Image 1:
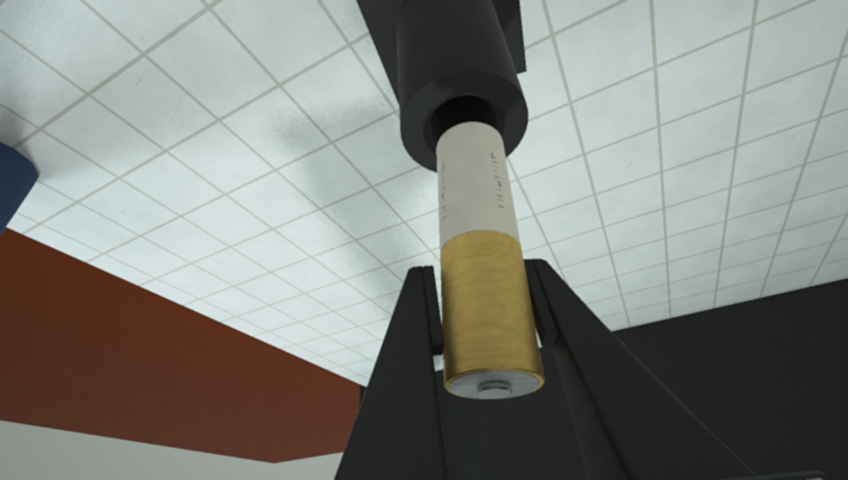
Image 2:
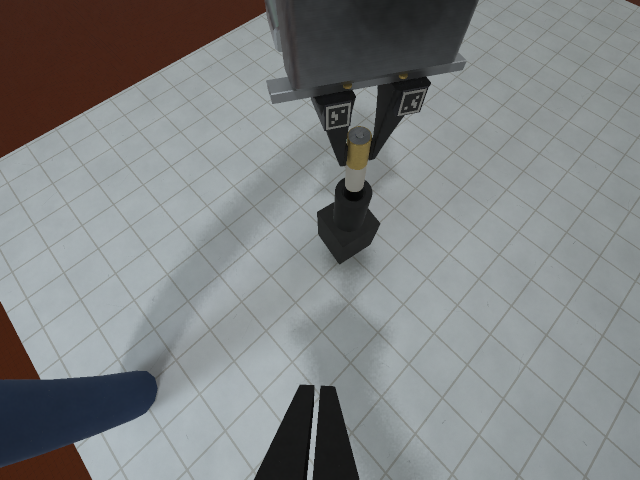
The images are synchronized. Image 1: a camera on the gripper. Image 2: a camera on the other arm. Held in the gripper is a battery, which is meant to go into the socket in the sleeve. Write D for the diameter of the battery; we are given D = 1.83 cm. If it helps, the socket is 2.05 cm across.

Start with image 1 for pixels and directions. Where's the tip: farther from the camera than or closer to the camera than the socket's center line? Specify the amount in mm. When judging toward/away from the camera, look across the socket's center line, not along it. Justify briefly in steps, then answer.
Image 1: tip at (469, 148), socket at (463, 129)
Image 2: tip at (354, 184), socket at (353, 191)
Let g be the gap along the axis, d the offset away from image 1's camera, and s the offset to the right in image 1
s ≈ 0.6 mm
In image 1 it looks 5.3 mm out along the axis: 0.64 g + 0.77 d = 5.3
In image 2 it looks 7.3 mm out along the axis: 0.54 g - 0.63 d + 0.56 s = 7.3
Solving: g = 10.6 mm, d = -1.9 mm
=> 1.9 mm closer
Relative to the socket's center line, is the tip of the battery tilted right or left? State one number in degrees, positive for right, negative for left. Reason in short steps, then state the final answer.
Tip at (469, 148)
50 mm back along its center line: (486, 312)
If it were straight, that would be at (499, 311)
The difference has a component of 13.4 px left
At about 4.92 px/mm, that's 13.4 / 4.92 = 2.7 mm
Its back end leans asin(2.7 / 50) = 3° that way, so its tip points right
=> 3
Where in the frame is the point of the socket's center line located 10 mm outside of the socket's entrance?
(468, 152)
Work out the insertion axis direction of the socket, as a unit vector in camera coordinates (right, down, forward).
[-0.05, -0.80, 0.59]
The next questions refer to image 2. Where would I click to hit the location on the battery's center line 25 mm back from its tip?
(355, 168)
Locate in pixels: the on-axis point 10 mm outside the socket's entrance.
(354, 186)
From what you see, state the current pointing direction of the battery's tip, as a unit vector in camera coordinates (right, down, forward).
[0.05, 0.34, 0.94]
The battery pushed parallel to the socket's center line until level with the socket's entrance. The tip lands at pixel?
(353, 190)
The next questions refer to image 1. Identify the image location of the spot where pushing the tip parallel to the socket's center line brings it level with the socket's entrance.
(465, 123)
